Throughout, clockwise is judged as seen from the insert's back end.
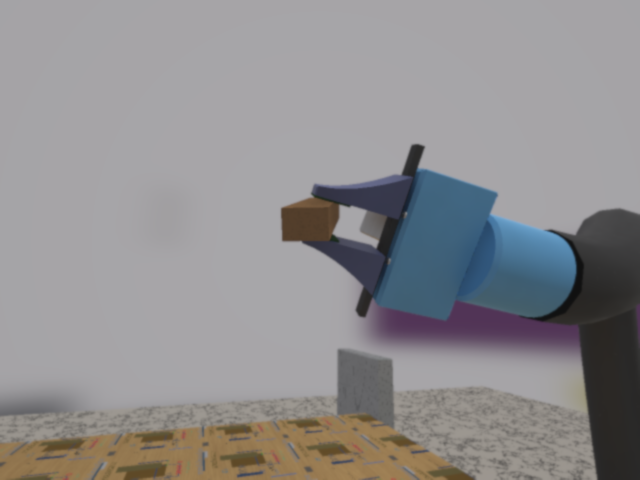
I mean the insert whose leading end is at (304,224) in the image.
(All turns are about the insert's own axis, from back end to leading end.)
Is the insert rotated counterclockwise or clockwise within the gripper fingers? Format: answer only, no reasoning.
clockwise
